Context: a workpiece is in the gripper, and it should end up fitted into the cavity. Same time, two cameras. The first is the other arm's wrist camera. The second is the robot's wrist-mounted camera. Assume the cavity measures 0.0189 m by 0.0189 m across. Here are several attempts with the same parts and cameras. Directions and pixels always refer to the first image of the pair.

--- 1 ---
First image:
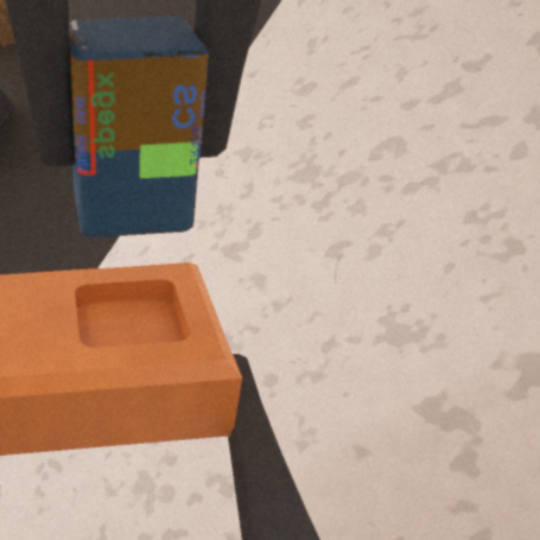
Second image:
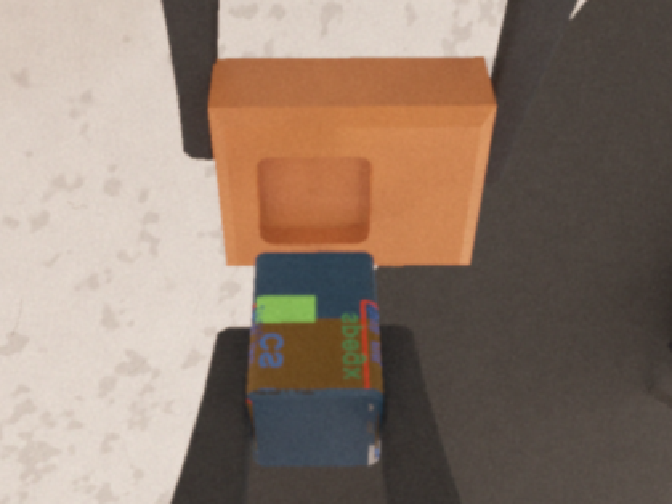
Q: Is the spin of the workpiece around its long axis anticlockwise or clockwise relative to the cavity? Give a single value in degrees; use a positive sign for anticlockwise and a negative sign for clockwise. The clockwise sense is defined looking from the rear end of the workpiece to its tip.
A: 0
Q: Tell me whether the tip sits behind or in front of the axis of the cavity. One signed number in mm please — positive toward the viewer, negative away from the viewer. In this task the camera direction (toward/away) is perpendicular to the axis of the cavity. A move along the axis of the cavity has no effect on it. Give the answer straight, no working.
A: 0
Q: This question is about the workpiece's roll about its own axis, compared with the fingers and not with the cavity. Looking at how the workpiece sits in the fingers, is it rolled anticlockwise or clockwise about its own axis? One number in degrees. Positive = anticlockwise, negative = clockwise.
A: 0
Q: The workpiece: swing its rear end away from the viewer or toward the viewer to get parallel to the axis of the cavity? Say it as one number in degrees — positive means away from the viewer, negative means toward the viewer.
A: 0
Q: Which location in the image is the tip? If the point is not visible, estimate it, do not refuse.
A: (131, 210)

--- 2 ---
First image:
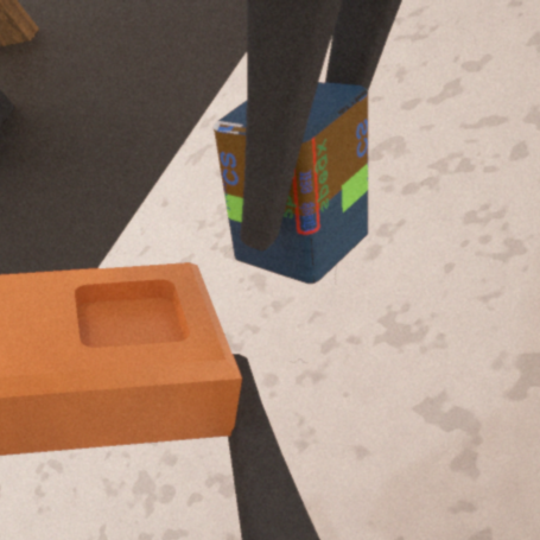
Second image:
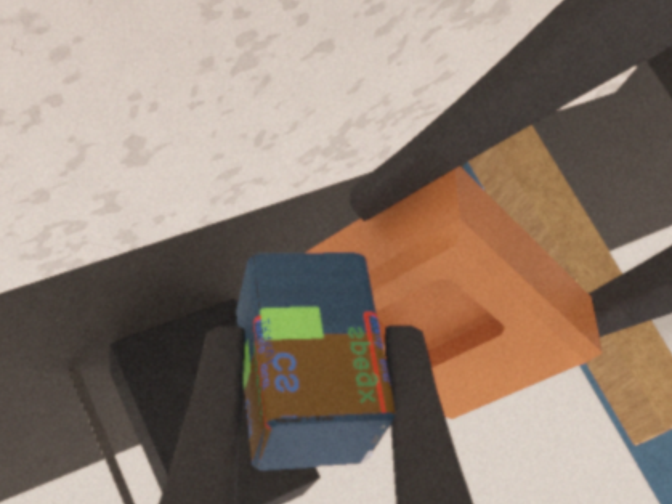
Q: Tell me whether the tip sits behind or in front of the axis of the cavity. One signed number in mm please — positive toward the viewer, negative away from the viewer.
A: -11
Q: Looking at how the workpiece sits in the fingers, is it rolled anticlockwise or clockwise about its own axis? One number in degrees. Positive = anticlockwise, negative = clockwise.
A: -11
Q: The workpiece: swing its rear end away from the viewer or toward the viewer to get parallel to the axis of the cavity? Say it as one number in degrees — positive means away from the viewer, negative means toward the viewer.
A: 4
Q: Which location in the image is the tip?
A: (300, 248)
